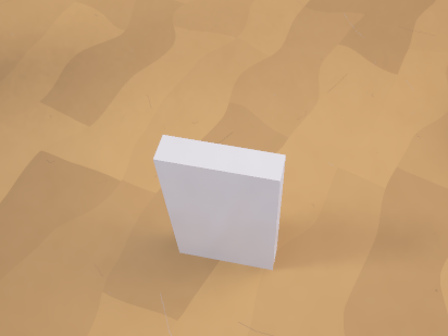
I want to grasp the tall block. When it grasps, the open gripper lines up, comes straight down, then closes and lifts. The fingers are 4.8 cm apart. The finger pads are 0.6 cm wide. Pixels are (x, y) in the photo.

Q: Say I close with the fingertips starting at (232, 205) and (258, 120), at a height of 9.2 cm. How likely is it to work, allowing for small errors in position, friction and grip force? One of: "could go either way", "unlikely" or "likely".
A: could go either way
